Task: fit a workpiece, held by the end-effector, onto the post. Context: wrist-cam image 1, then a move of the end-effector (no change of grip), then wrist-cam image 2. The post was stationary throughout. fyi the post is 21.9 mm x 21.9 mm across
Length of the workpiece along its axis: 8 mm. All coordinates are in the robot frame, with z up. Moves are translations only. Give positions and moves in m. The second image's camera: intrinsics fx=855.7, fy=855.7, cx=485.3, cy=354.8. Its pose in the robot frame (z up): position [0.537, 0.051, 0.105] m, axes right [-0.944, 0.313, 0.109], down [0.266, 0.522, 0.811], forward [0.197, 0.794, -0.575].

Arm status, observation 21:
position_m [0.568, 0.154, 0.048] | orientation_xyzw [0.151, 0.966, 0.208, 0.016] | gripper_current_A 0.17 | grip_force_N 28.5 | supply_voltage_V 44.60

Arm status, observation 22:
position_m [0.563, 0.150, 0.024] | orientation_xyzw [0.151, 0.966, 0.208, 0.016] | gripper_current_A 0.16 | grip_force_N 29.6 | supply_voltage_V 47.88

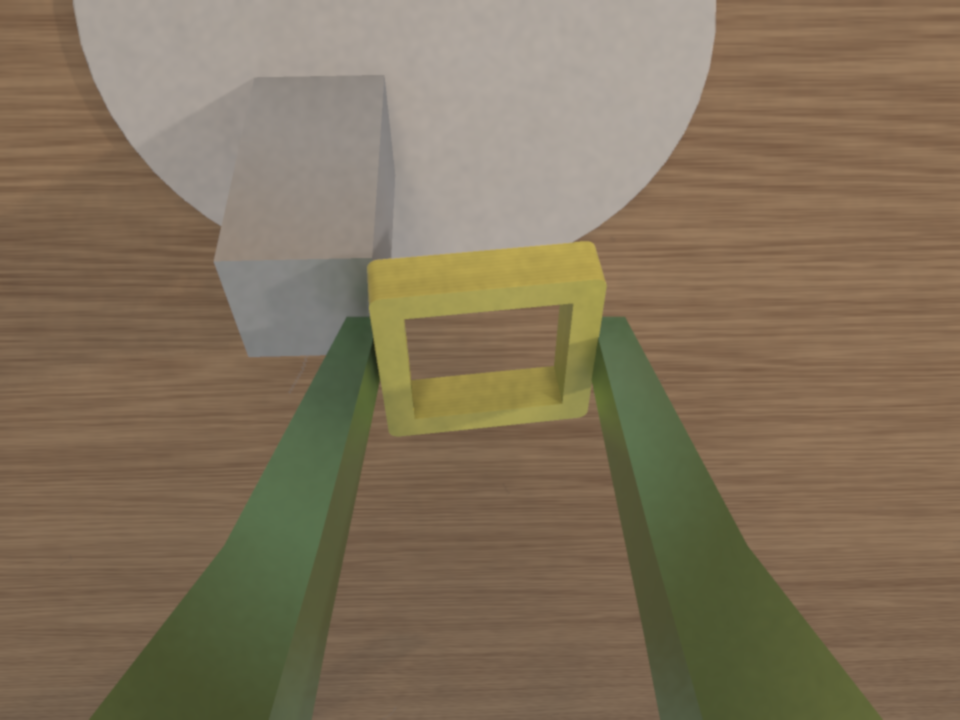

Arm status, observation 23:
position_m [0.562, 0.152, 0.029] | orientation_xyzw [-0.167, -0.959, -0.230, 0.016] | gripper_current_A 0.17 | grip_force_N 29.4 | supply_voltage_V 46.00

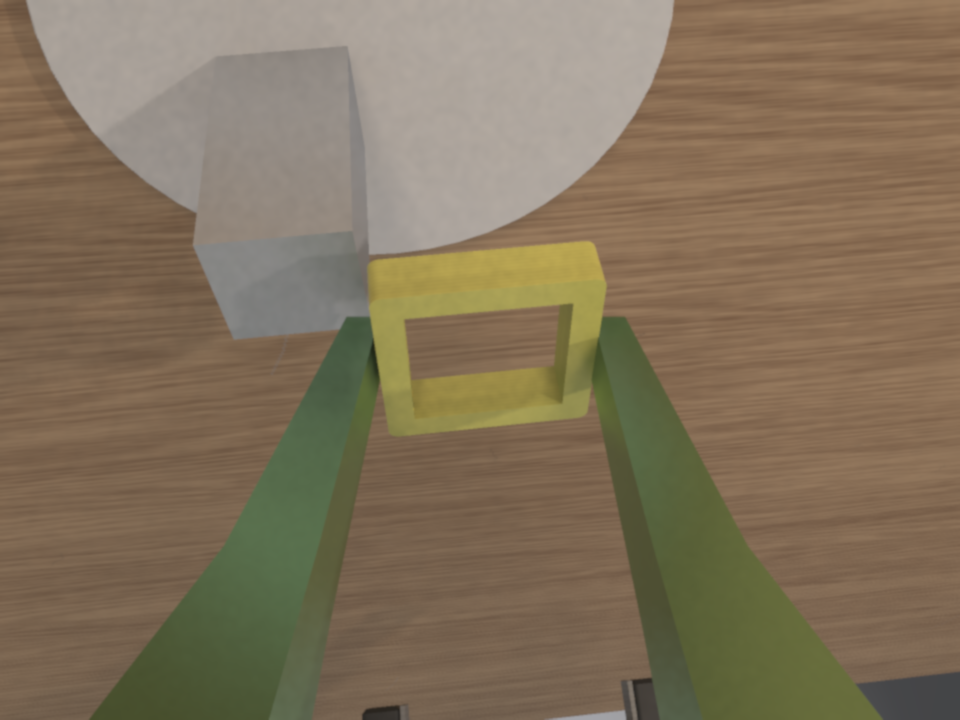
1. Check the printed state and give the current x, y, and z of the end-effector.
[0.562, 0.152, 0.029]
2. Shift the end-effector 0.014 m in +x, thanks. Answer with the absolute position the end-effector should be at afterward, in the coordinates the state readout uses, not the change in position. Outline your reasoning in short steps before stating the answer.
Now at [0.562, 0.152, 0.029]
Move by [0.014, 0.000, 0.000]
x: 0.562 + 0.014 = 0.576
y: 0.152 + 0.000 = 0.152
z: 0.029 + 0.000 = 0.029
Answer: [0.576, 0.152, 0.029]
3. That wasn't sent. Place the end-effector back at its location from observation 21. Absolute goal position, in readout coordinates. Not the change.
[0.568, 0.154, 0.048]
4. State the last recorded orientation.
[-0.167, -0.959, -0.230, 0.016]
